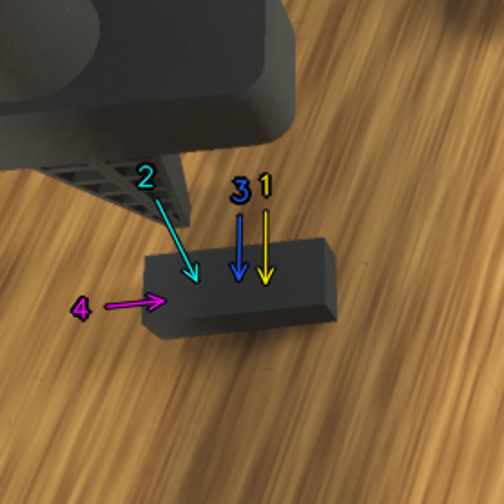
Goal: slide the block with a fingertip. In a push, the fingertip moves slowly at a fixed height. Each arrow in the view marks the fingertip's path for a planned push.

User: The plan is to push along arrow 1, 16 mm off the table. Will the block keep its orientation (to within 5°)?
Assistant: No

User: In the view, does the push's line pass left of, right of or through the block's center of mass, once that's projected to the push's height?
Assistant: Right of it

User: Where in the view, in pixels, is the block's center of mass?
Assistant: (242, 289)

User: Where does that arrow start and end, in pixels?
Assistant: From (265, 211) to (265, 283)
